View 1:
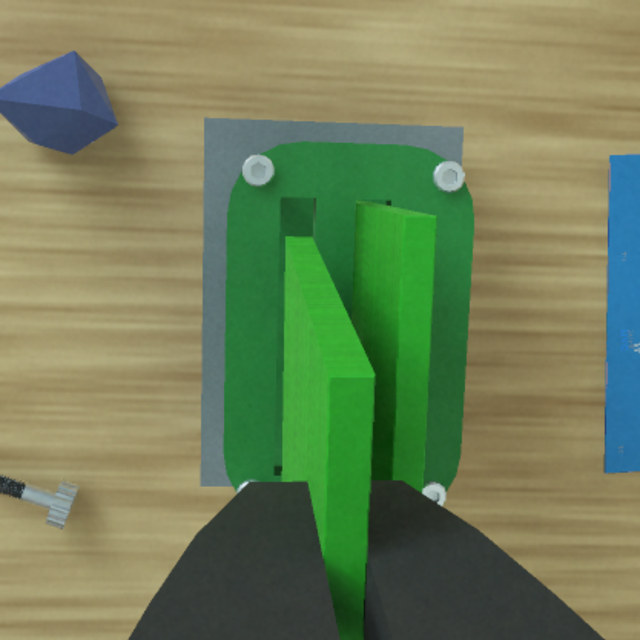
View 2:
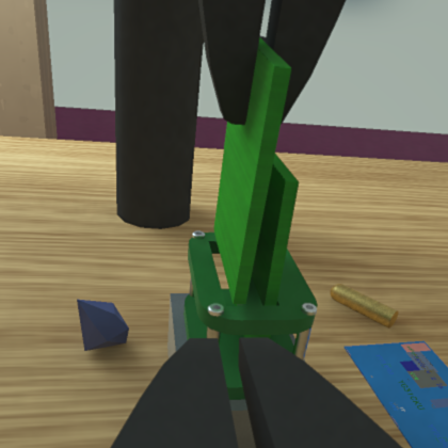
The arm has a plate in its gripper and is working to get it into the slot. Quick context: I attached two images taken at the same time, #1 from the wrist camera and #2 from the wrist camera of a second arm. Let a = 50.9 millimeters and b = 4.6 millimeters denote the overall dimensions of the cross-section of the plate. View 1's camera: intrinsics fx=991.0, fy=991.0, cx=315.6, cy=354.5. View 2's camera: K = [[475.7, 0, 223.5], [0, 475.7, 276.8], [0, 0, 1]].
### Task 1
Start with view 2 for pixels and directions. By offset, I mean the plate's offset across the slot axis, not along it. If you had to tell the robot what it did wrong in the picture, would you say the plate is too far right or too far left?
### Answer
I'd say it's too far right.

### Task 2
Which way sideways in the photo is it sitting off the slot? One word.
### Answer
right

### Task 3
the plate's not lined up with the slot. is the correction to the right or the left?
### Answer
to the left

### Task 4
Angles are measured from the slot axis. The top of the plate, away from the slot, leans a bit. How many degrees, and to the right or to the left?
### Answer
2° to the right

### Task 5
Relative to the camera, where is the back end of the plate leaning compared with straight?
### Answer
Toward the camera

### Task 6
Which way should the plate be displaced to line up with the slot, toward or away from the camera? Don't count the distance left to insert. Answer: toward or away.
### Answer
away

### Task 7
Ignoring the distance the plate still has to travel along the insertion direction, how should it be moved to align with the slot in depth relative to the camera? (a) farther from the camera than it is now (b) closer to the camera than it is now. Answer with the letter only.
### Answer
a
